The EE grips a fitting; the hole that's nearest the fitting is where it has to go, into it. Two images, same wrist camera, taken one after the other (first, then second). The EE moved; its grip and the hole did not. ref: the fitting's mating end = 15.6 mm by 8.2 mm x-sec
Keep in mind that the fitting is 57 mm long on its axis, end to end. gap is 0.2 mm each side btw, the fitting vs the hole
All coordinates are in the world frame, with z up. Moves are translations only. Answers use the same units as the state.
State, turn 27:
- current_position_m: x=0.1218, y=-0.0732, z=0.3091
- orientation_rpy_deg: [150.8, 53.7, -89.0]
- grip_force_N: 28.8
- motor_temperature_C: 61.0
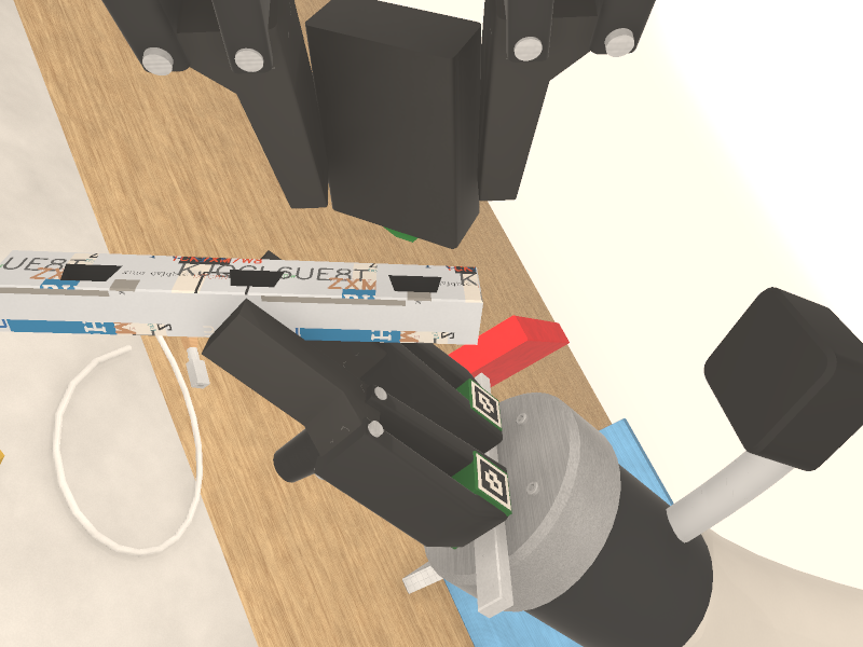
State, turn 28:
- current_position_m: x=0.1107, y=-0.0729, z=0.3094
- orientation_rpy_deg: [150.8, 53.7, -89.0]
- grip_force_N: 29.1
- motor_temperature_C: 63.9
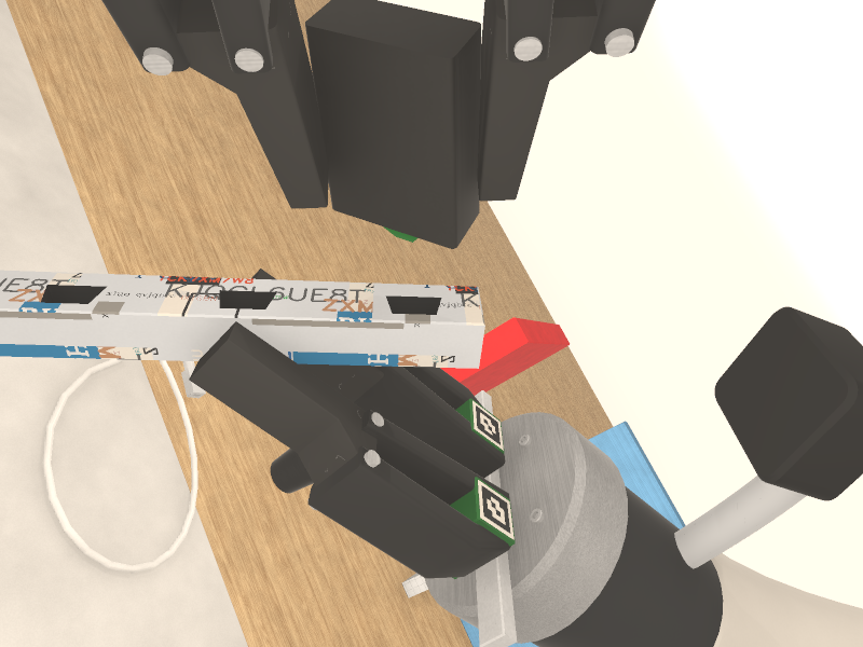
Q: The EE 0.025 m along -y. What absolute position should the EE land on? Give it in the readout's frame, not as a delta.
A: x=0.1107, y=-0.0979, z=0.3094

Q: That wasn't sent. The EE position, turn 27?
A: x=0.1218, y=-0.0732, z=0.3091
